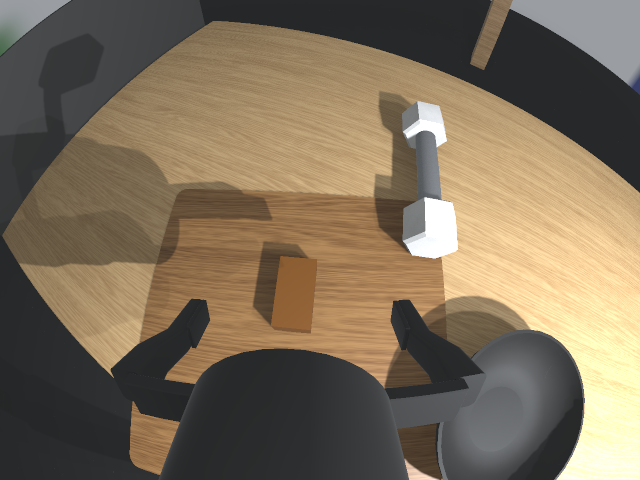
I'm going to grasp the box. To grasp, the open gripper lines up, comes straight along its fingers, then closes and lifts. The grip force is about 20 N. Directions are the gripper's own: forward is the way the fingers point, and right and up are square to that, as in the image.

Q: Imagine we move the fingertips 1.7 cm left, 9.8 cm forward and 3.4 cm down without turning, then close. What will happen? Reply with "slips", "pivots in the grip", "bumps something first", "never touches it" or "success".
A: success

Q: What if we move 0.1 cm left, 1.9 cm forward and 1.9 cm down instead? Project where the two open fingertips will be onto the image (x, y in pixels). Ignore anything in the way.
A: [221, 319] and [379, 320]

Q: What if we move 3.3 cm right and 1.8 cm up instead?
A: [266, 281] and [455, 277]

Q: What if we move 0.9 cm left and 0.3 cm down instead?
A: [194, 314] and [374, 317]

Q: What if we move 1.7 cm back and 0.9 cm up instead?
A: [194, 312] and [401, 314]

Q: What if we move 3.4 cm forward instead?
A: [224, 280] and [379, 280]

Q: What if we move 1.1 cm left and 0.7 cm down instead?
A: [193, 320] and [370, 323]

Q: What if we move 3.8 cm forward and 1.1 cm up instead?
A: [224, 262] and [379, 262]

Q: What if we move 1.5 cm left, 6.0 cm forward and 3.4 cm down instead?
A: [221, 304] and [348, 306]
